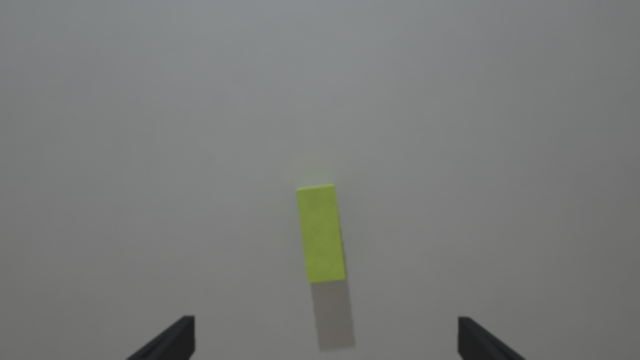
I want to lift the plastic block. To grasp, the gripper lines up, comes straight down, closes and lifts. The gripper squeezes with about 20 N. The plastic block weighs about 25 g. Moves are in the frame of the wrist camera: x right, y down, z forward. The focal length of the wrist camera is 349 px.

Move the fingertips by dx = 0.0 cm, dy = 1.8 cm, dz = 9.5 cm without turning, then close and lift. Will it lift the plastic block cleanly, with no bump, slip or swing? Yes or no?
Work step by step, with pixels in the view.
Open fingertips: (251, 294) and (396, 295)
Their height above the table: 1.3 cm
Way in: clear.
Between the pads: nothing. They close 0.4 cm to the side of it.
Answer: No
